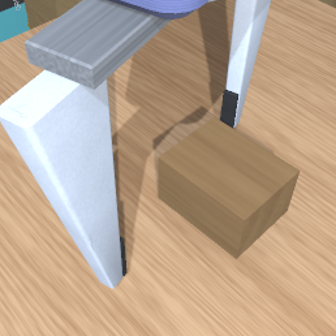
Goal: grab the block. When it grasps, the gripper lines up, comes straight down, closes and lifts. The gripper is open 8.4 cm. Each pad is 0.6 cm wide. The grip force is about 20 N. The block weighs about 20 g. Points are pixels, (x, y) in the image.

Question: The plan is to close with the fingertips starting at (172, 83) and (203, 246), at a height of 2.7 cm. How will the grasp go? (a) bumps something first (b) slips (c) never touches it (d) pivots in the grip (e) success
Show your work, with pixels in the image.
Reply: Way in: clear.
Between the pads: nothing. They close 0.3 cm short of it.
Answer: c
